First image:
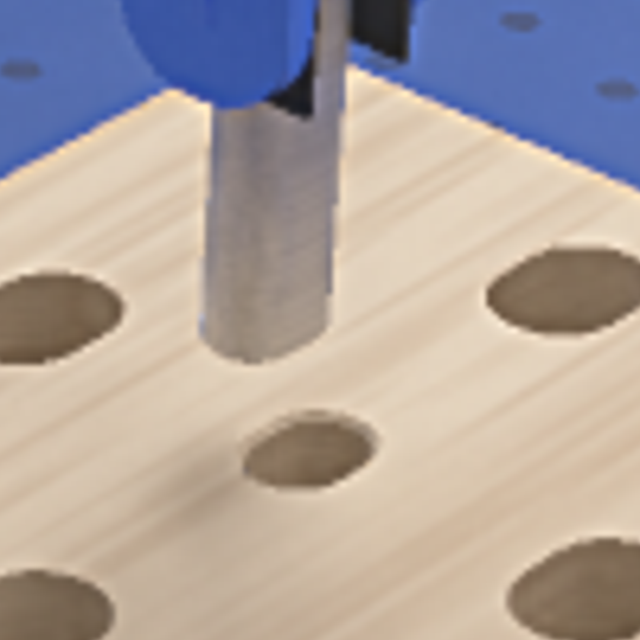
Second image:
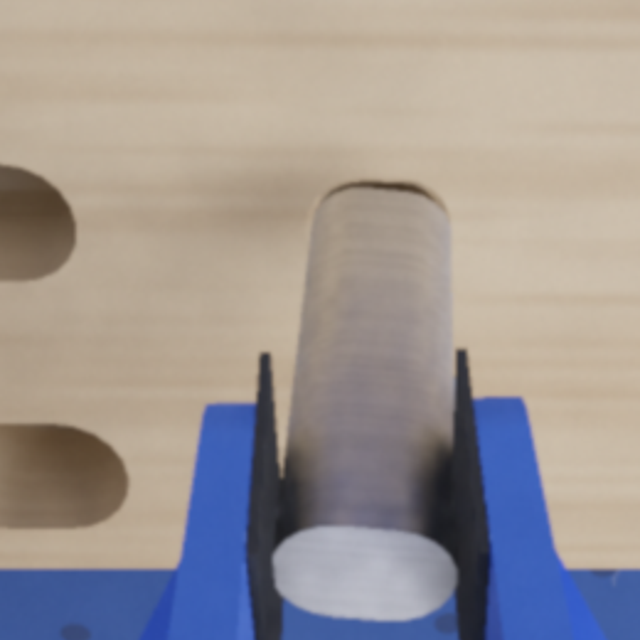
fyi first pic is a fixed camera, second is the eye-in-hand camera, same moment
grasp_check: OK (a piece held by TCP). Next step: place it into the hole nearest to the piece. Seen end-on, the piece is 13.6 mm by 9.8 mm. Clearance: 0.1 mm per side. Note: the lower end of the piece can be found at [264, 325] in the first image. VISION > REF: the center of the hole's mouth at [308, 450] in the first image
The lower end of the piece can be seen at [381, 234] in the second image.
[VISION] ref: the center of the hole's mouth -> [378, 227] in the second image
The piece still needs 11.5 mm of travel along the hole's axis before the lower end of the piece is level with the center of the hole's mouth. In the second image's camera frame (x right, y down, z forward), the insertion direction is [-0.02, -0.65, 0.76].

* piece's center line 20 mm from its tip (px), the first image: [275, 153]
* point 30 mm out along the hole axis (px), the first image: [321, 180]
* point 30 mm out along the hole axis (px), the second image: [386, 400]
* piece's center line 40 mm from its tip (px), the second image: [365, 537]
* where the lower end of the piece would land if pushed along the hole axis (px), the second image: [378, 176]
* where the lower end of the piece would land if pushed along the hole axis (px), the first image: [259, 427]
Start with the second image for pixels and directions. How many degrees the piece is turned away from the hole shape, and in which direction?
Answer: 4° clockwise
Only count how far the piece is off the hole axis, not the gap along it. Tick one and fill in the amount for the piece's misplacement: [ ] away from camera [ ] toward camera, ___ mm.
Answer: Toward camera, 6 mm
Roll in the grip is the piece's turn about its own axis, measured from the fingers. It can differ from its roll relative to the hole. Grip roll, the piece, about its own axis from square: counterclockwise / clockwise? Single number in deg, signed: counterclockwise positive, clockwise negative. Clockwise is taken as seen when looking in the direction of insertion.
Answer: -6
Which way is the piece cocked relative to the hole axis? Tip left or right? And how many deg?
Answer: right, 3°
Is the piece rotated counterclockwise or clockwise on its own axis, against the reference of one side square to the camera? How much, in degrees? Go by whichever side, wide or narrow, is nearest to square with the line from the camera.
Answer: clockwise, 3°
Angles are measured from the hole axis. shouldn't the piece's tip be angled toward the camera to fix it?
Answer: no
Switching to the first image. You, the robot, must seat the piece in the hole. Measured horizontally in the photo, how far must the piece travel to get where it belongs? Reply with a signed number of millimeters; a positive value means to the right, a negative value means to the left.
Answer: +5 mm
